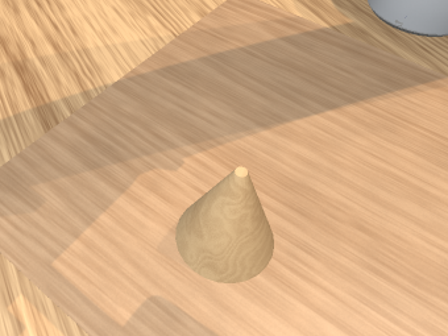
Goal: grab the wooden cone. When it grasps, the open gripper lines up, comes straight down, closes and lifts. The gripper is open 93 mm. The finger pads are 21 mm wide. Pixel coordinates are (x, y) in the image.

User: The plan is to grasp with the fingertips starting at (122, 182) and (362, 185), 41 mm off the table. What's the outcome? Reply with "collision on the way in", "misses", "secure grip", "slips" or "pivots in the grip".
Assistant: secure grip
